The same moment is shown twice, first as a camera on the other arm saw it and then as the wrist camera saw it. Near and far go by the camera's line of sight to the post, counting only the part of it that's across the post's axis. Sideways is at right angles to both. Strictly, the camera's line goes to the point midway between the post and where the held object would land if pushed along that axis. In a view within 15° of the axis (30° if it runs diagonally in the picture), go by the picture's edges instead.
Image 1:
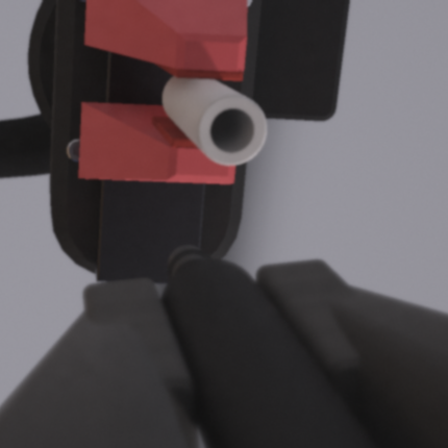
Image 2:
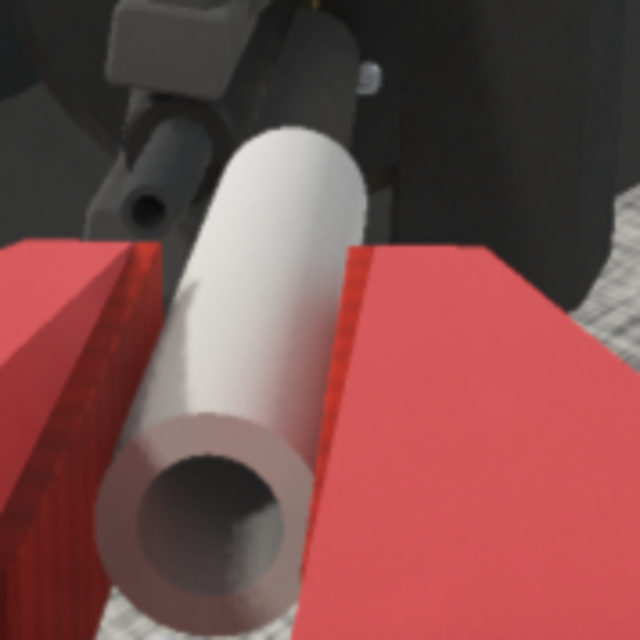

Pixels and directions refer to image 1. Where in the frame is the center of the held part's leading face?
(232, 130)

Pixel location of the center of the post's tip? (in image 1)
(186, 263)

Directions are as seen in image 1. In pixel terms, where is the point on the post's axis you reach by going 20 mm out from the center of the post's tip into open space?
(165, 222)

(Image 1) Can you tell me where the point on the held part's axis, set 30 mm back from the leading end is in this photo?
(197, 104)

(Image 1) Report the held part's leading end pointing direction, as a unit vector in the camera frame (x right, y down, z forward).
[0.04, 0.27, -0.96]

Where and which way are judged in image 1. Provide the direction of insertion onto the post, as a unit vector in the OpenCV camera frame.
[0.05, 0.27, -0.96]

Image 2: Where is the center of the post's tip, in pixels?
(148, 212)

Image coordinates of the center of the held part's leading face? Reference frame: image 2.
(293, 199)

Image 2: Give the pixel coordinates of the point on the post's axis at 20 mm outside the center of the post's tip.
(94, 319)

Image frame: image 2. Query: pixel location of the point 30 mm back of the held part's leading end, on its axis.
(237, 418)

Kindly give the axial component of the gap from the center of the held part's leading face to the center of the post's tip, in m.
0.0197 m

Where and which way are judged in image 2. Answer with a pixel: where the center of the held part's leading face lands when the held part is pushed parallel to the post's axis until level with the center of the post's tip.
(315, 111)

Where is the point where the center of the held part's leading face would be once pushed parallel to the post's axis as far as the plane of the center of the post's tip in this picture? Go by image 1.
(265, 155)

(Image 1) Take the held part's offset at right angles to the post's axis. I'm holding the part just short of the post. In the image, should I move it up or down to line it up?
down

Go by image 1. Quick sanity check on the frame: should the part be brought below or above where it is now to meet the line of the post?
Below

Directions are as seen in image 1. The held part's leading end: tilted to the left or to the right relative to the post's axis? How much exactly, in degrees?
0°

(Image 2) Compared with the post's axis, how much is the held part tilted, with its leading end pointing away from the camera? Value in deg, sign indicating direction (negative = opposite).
0
